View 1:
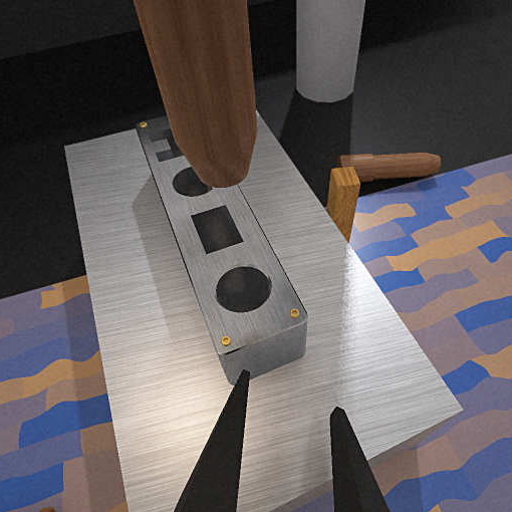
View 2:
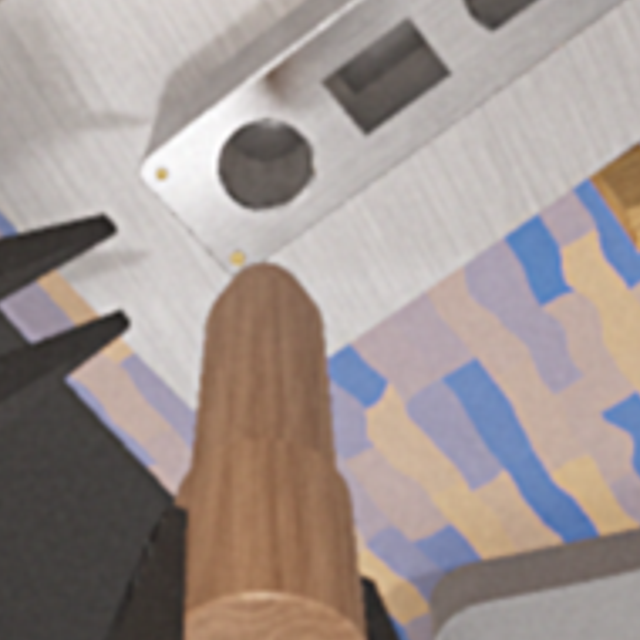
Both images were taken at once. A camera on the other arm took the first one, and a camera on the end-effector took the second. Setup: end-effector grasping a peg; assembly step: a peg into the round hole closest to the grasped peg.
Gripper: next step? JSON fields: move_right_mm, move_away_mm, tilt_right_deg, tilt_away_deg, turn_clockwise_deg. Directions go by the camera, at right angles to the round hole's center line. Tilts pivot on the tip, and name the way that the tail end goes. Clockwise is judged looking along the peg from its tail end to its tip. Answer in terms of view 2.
{"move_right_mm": 0.4, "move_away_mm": -1.3, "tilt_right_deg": 0, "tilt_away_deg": 0, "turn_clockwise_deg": 0}
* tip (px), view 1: x=223, y=170
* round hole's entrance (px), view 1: x=242, y=287
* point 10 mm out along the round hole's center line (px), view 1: x=240, y=274
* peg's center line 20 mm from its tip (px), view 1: x=212, y=112
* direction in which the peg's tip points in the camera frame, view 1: [0.00, 0.57, 0.82]
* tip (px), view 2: x=264, y=295
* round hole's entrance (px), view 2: x=266, y=166
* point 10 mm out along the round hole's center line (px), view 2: x=266, y=181
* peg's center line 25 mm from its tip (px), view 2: x=264, y=359
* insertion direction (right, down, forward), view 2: [0.00, -0.41, 0.91]
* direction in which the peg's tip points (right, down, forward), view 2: [0.00, -0.41, 0.91]
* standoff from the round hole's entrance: 69.2 mm
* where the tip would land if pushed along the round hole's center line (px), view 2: x=264, y=171
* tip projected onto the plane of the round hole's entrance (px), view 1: x=245, y=288
